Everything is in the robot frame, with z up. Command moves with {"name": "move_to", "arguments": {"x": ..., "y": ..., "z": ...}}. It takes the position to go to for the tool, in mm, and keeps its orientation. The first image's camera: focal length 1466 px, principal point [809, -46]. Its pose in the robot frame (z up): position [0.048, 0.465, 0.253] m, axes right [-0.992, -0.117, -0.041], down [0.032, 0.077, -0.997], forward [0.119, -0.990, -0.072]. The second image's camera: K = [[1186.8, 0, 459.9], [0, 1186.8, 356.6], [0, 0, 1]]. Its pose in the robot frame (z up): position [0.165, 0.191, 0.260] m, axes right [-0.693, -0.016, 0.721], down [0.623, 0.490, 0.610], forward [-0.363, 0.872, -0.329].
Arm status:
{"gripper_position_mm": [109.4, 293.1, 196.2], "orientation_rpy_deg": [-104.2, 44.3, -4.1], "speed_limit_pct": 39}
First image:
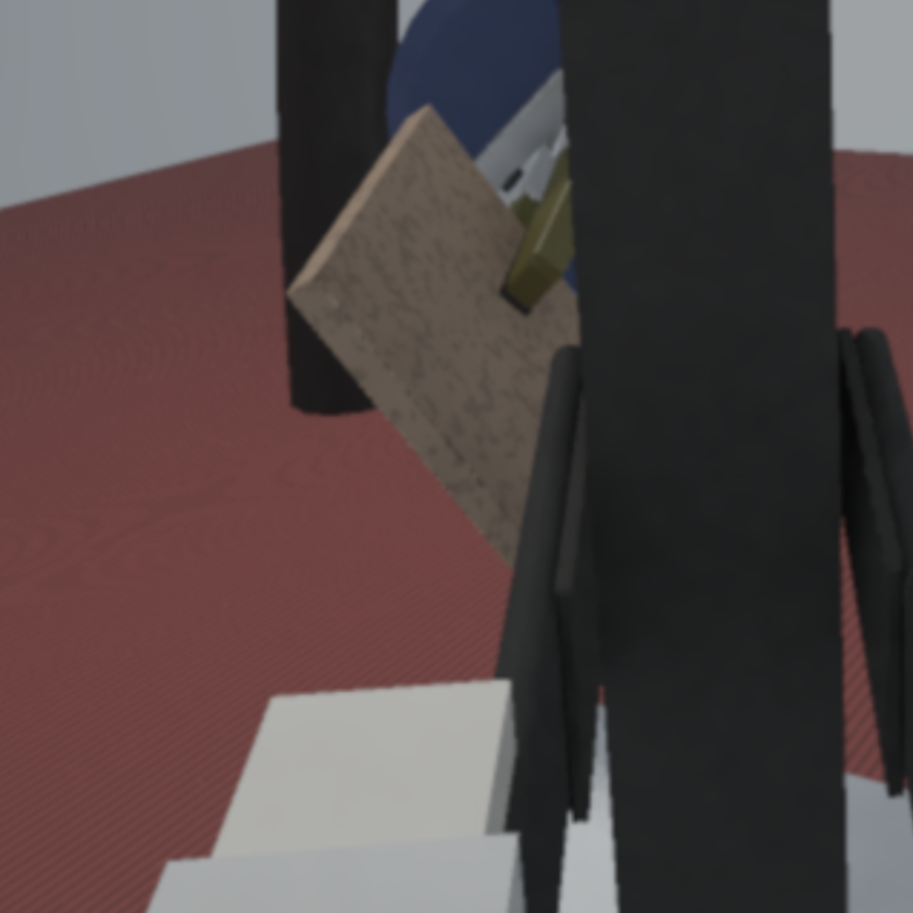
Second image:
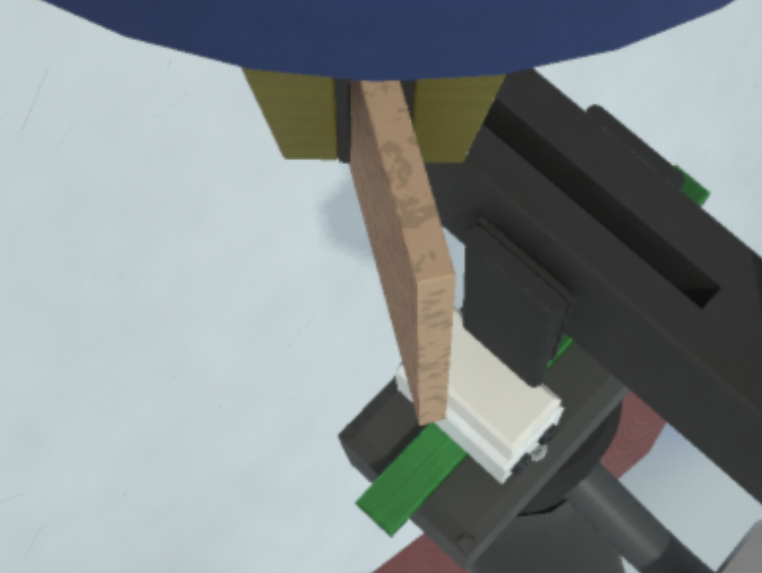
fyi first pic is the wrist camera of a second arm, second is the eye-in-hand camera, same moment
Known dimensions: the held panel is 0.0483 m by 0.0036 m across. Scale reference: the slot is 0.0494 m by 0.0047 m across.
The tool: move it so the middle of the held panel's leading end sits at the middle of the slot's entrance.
{"name": "move_to", "arguments": {"x": 78.9, "y": 298.1, "z": 205.5}}
